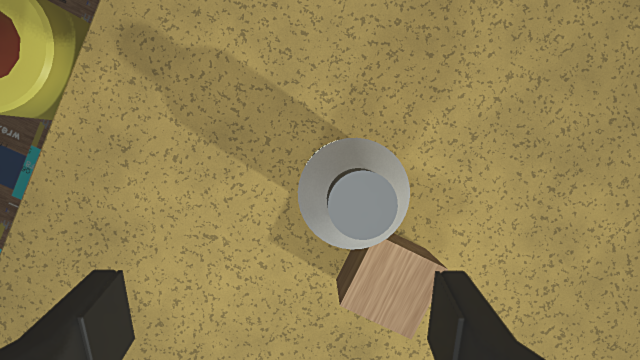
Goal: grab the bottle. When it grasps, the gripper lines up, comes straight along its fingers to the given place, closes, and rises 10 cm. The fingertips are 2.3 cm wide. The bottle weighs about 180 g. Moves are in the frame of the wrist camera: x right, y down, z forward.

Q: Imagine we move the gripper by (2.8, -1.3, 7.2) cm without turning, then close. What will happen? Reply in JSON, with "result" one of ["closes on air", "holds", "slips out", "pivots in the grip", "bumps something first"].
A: {"result": "holds"}

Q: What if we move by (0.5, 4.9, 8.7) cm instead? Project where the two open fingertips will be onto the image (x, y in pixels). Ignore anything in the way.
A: (223, 348) and (392, 349)

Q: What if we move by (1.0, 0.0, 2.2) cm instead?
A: (191, 284) and (442, 284)
